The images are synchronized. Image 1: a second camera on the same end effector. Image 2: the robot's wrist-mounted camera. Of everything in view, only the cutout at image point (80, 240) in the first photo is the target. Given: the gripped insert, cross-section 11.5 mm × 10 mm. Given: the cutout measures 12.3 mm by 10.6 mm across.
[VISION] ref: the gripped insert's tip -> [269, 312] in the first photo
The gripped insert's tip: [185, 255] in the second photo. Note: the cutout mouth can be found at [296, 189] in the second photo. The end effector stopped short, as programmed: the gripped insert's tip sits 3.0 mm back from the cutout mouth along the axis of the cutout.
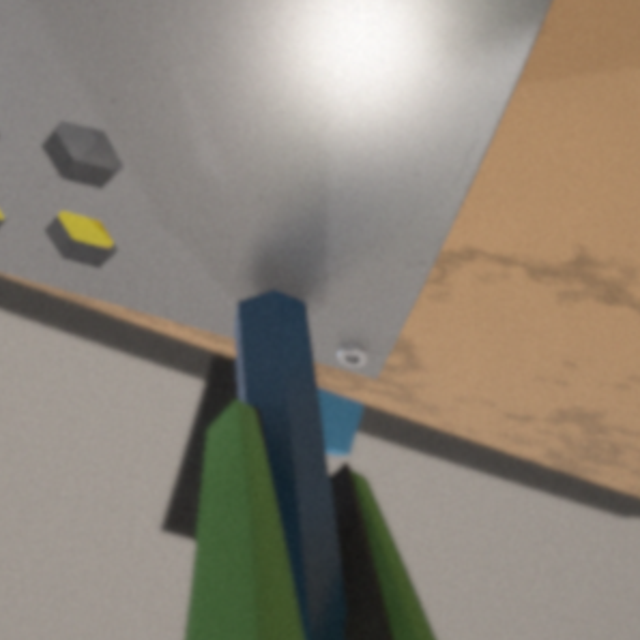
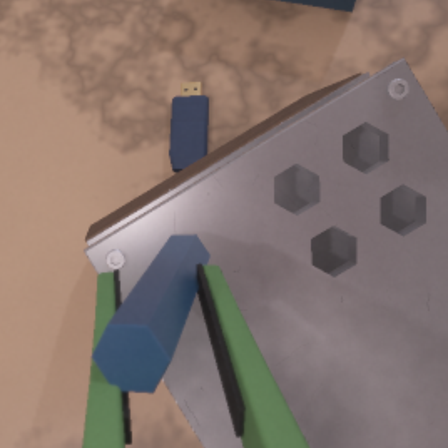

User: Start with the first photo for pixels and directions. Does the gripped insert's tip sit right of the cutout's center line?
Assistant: yes
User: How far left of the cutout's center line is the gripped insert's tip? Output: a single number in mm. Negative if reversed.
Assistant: -30
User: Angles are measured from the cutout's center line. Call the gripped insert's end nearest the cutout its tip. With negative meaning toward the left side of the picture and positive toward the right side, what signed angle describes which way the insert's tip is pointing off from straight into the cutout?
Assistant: -17.5°
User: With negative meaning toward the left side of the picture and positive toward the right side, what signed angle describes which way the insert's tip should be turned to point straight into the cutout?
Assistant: +17.5°
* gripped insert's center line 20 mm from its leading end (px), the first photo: [281, 432]
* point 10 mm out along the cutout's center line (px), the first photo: [56, 287]
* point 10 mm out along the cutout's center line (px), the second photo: [312, 190]
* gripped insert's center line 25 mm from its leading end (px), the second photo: [166, 291]
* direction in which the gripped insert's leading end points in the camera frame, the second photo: [0.29, -0.16, 0.94]
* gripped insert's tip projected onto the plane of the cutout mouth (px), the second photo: [183, 253]
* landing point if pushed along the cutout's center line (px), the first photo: [273, 297]
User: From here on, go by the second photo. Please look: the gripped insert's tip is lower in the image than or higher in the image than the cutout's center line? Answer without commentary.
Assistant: lower
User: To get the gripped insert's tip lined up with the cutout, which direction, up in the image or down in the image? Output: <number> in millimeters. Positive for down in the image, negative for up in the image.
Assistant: -15
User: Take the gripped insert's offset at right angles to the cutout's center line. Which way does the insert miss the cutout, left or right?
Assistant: left
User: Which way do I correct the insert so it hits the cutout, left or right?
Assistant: right
